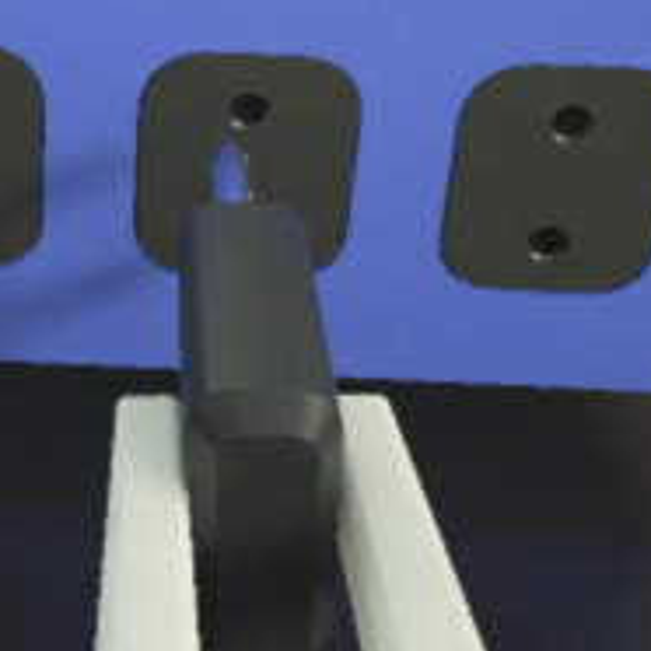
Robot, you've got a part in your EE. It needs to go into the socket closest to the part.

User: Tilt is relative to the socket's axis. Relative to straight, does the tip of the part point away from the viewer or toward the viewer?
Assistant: toward

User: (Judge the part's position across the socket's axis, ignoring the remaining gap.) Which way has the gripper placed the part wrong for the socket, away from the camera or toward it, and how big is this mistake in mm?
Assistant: Away from the camera, 0.9 mm.

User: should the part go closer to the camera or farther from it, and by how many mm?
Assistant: closer to the camera, 0.9 mm

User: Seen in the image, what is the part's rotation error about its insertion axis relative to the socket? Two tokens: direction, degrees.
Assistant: anticlockwise 4

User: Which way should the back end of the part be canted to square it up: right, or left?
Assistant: It should be canted right.

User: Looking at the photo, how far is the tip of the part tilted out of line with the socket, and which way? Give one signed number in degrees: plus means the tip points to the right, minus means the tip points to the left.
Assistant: 2°

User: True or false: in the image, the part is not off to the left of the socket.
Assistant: False
